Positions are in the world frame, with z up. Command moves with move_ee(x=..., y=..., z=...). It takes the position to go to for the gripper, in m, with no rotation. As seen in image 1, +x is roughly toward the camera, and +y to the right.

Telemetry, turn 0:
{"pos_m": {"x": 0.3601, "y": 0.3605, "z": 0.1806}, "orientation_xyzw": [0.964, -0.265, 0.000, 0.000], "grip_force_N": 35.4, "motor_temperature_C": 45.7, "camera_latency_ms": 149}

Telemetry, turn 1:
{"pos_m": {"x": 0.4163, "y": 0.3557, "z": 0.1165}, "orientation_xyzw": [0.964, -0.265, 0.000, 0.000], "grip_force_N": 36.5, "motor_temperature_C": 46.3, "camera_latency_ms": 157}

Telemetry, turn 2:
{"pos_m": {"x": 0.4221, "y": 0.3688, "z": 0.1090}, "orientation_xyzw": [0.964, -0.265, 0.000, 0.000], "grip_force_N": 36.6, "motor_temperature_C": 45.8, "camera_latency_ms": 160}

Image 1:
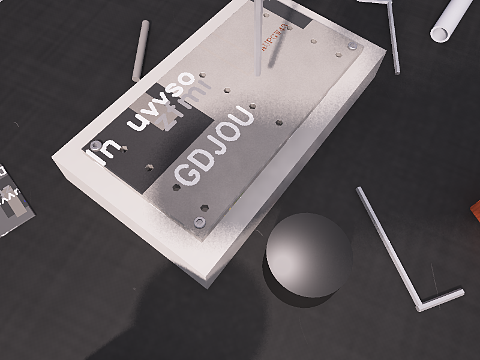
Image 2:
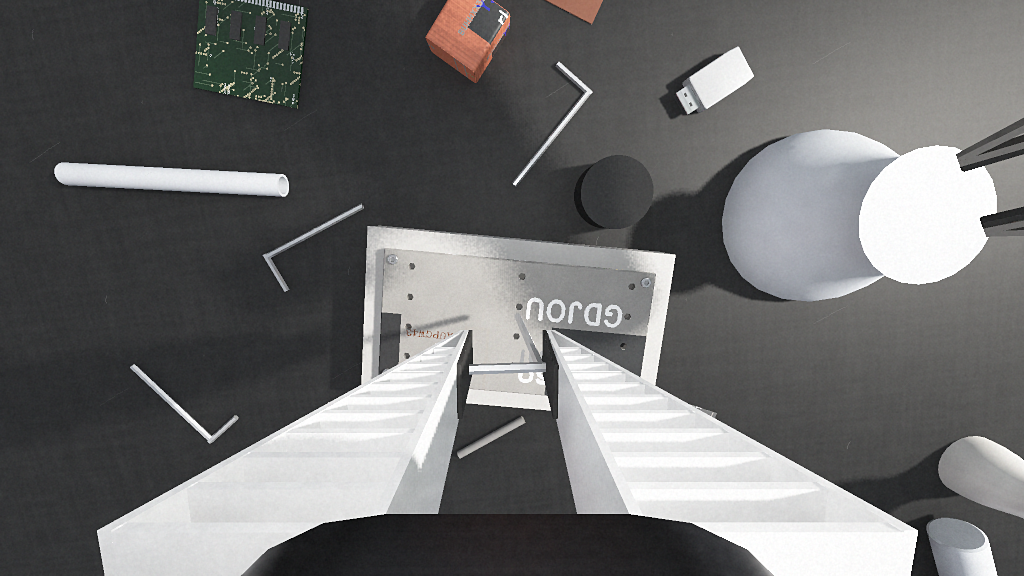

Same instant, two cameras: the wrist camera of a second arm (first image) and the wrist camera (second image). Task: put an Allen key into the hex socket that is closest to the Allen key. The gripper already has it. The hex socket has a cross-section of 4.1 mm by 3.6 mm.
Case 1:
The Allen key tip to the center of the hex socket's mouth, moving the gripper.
move_ee(x=0.4232, y=0.3679, z=0.0848)
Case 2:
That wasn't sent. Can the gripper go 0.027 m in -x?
move_ee(x=0.3951, y=0.3688, z=0.1090)
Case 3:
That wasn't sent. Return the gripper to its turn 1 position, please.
move_ee(x=0.4163, y=0.3557, z=0.1165)
